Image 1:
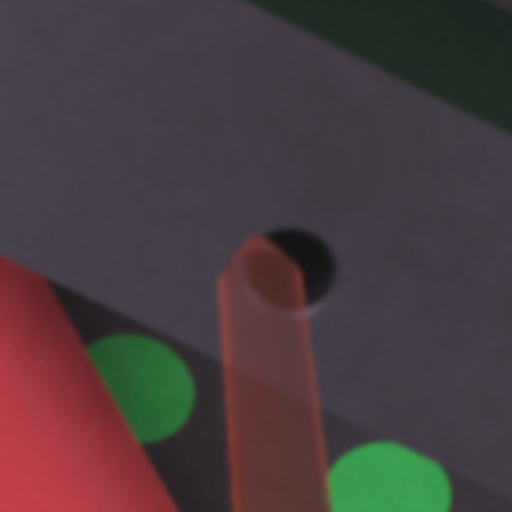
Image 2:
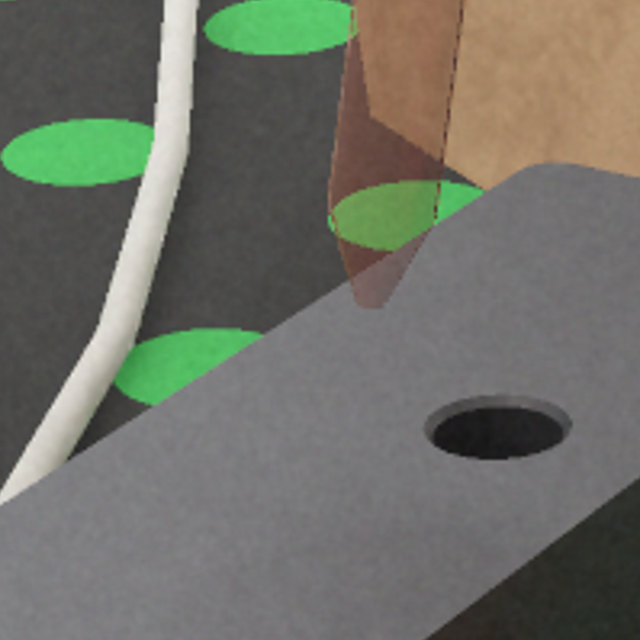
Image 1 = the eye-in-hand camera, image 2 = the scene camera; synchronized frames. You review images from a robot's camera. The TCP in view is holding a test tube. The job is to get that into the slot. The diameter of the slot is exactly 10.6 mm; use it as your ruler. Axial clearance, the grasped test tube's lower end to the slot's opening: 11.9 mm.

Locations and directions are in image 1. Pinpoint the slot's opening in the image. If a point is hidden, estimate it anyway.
(289, 273)

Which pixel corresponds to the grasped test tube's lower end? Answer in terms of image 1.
(256, 243)

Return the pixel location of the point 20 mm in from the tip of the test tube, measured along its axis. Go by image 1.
(267, 355)

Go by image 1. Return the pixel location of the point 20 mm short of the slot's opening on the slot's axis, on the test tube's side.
(274, 357)

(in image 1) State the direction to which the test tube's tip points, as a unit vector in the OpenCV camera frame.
[0.00, -0.65, 0.76]

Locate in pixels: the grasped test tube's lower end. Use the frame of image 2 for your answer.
(369, 305)

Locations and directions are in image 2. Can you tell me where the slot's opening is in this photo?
(497, 426)

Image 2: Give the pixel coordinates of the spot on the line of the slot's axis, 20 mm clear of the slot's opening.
(489, 199)

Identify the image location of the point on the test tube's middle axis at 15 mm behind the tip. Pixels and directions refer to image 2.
(393, 123)

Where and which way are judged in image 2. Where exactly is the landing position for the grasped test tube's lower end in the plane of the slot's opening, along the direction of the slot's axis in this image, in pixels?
(376, 439)

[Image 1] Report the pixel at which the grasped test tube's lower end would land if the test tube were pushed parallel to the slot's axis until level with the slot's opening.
(266, 198)

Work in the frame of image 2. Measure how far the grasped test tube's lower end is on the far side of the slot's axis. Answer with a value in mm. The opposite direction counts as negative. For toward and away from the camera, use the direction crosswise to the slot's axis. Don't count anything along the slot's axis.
-2

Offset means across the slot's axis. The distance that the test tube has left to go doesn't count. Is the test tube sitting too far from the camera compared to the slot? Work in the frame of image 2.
No

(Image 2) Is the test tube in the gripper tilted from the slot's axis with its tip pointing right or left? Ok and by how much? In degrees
9° left

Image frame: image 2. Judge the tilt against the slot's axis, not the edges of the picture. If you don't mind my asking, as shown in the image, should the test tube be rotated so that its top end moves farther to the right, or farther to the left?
Its top end should move 9° farther to the left.

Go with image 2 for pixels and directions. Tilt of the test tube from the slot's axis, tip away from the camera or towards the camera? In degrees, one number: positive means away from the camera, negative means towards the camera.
-8

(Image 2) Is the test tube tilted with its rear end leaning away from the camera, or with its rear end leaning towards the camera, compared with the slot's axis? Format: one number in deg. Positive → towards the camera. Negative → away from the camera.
-8

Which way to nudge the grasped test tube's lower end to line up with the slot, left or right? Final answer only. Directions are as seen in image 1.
Right

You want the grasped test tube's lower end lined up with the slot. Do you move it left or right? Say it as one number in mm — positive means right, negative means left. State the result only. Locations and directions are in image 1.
4

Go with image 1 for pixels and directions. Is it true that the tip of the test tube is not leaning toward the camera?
No

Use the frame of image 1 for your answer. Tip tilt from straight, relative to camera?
7° toward the camera.
